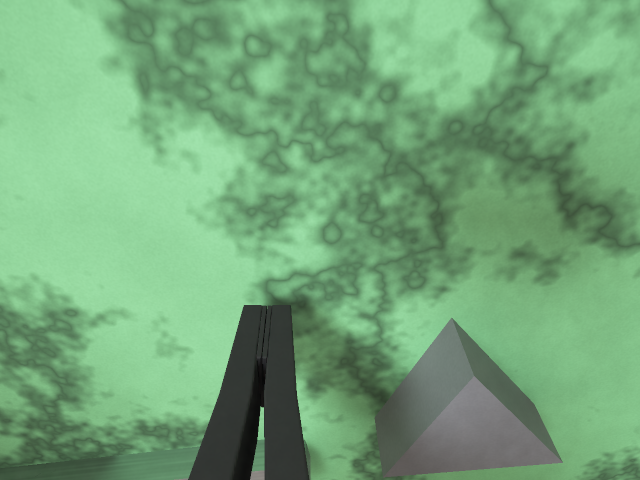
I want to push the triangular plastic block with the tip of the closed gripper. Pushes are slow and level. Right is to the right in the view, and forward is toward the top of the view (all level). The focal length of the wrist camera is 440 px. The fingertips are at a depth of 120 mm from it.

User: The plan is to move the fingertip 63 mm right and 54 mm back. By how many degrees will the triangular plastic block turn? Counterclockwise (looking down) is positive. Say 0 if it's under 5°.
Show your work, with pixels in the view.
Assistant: The push goes from (268, 330) to (462, 438).
In the view, it goes mostly right.
The center of mass is at (462, 411).
The push's line passes below the center of mass.
Pushing right, below the center of mass, turns it counterclockwise.
Answer: 29

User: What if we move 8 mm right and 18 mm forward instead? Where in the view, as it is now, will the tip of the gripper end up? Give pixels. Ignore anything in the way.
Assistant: (295, 280)
